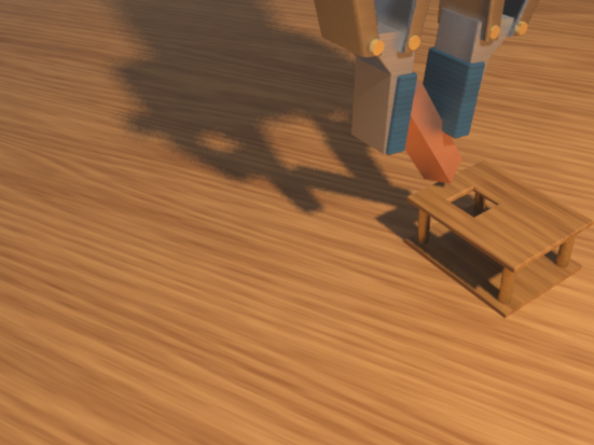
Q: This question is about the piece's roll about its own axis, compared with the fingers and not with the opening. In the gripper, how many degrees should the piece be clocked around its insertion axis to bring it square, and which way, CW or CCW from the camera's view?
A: 22° CW
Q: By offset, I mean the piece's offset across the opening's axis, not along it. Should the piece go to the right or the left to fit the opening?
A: It should go to the right.
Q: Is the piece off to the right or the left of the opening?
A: It's off to the left.
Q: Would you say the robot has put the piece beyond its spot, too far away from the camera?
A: Yes
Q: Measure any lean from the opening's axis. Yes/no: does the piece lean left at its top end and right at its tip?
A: yes
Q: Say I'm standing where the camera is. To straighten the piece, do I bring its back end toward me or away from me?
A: Away
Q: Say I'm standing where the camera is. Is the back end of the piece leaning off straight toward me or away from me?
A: Toward
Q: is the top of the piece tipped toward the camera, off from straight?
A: yes
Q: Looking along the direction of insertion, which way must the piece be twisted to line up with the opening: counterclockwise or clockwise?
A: clockwise
